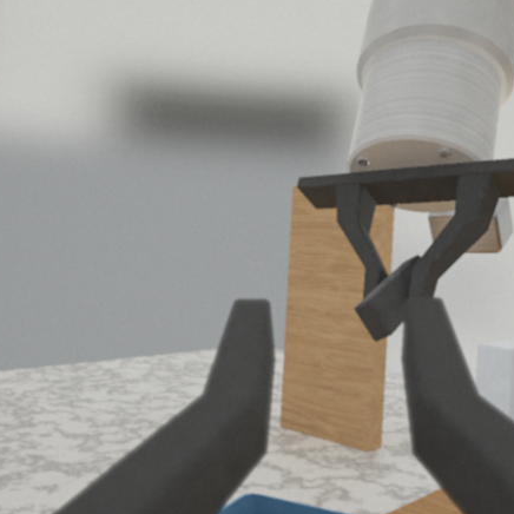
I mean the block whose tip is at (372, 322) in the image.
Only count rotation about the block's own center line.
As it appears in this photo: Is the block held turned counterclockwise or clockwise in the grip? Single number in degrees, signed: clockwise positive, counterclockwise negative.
-26

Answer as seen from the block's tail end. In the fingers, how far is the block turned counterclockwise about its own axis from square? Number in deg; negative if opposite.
-26
